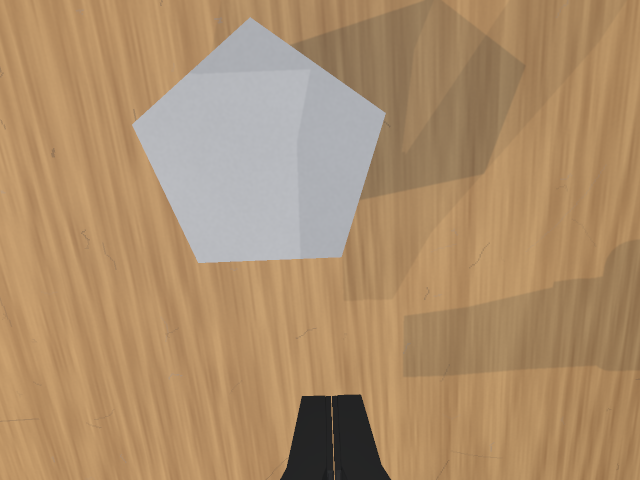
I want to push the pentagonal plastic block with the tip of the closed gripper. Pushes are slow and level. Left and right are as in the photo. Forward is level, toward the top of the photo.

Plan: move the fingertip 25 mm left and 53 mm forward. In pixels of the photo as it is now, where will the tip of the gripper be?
[214, 214]

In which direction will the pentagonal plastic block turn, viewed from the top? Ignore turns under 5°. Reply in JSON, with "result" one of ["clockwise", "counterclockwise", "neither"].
{"result": "clockwise"}
